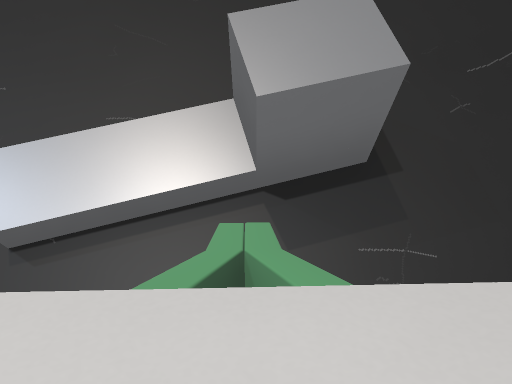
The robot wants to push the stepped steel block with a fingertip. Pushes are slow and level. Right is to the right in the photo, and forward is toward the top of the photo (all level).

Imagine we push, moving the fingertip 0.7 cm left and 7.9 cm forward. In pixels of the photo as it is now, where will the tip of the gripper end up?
(228, 50)

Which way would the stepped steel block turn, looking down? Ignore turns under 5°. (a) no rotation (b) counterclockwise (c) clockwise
a
